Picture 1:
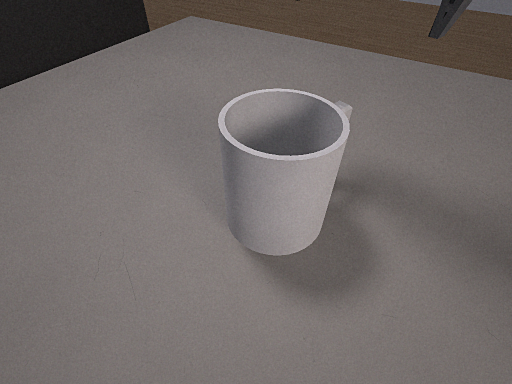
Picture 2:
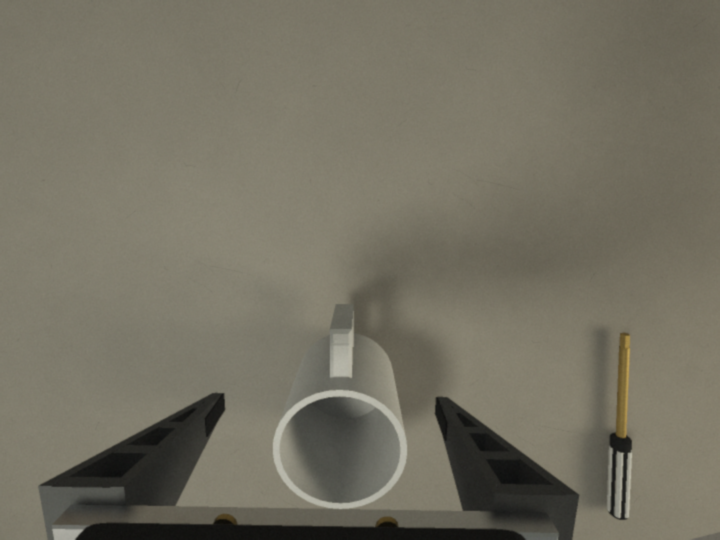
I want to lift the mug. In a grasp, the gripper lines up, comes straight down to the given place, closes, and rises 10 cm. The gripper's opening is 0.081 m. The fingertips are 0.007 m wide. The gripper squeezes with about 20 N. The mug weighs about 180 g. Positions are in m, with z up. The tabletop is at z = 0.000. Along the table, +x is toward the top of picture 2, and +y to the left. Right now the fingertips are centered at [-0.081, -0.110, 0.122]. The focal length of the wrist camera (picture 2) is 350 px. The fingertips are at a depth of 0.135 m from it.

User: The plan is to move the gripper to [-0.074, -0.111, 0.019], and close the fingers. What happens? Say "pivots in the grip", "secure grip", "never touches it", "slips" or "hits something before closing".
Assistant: secure grip

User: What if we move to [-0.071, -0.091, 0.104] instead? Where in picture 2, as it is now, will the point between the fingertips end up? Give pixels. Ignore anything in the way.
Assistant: [288, 359]

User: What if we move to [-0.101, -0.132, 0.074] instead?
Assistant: [379, 388]
